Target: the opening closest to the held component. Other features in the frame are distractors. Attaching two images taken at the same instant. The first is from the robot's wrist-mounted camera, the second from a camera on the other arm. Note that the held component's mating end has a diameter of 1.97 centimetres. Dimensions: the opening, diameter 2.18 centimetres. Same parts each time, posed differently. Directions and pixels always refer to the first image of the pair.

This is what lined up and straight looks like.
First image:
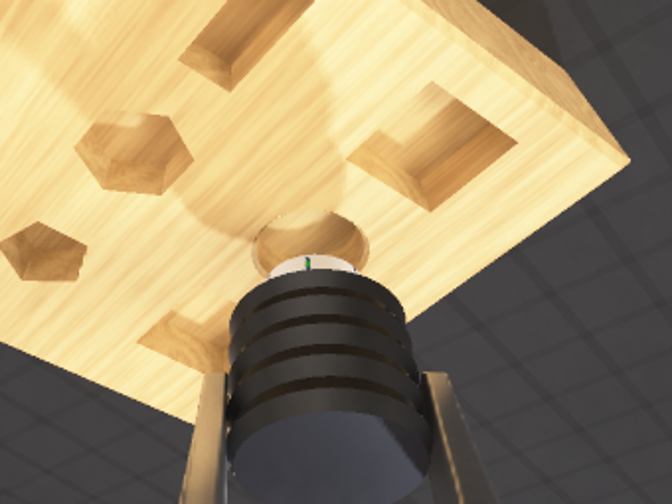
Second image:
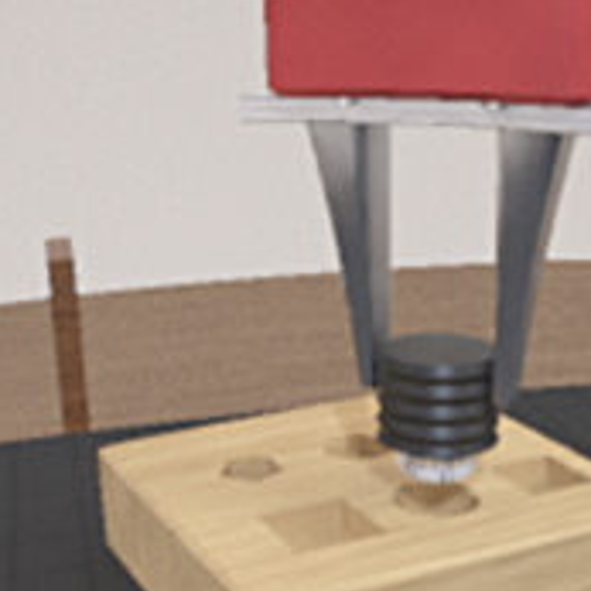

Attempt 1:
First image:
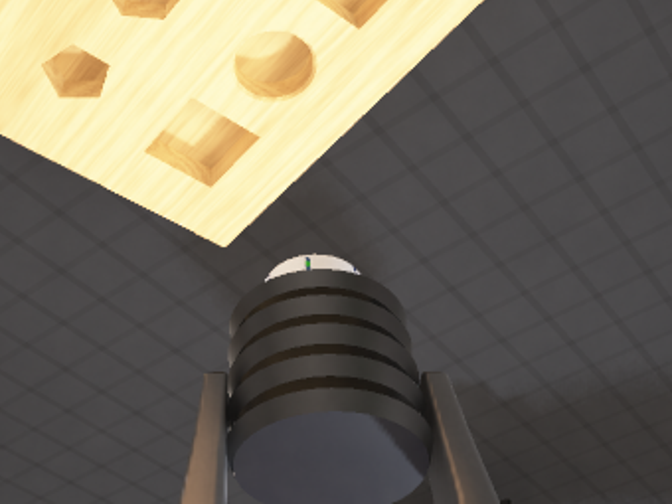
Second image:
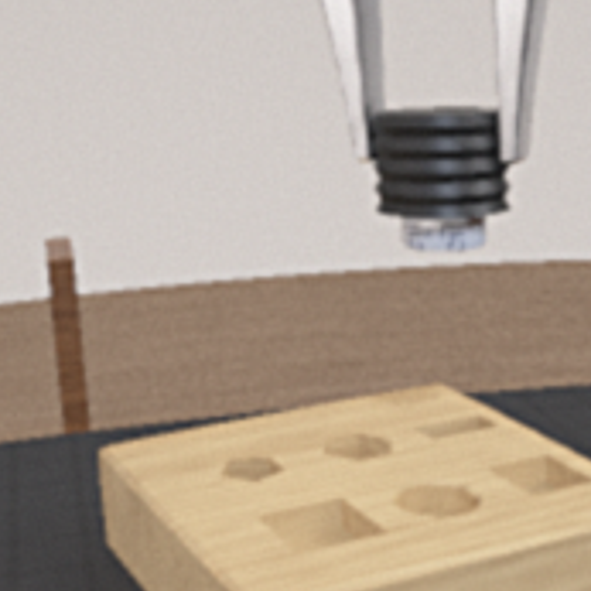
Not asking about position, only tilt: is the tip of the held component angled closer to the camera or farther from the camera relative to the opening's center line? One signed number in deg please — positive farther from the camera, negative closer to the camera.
0
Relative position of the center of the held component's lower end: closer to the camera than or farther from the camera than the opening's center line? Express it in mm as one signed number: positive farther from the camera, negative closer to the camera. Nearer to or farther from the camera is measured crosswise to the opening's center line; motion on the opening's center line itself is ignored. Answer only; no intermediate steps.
+6.1
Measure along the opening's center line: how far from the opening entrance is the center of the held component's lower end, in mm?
67.2 mm
